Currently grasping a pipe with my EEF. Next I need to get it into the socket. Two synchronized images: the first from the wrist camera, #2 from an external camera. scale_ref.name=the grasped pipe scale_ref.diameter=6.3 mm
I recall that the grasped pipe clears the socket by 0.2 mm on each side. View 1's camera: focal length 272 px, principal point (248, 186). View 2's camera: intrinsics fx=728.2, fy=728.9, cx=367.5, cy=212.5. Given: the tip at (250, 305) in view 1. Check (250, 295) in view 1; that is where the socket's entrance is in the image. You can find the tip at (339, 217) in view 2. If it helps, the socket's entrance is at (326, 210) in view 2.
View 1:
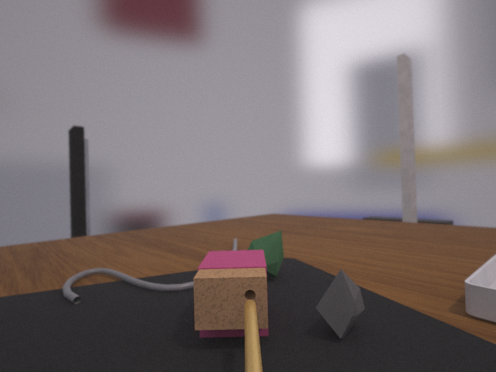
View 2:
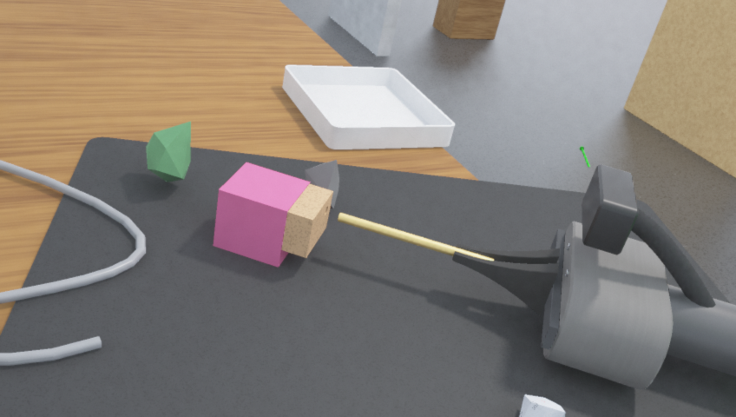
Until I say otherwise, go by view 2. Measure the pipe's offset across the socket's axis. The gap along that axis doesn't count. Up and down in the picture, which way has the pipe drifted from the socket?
Down
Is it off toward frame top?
No
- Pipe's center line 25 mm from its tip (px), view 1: (251, 328)
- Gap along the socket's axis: 10 mm
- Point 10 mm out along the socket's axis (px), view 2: (339, 215)
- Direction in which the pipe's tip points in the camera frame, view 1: [-0.01, 0.01, 1.00]
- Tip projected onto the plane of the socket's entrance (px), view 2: (325, 212)
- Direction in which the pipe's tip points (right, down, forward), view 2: [-0.95, -0.29, 0.11]
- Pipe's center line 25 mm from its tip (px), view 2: (372, 227)
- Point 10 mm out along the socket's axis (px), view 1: (250, 302)
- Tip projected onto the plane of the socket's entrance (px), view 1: (250, 298)
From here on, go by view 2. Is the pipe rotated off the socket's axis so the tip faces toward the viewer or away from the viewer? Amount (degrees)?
Toward, 1°
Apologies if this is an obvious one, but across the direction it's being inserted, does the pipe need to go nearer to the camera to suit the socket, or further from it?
nearer
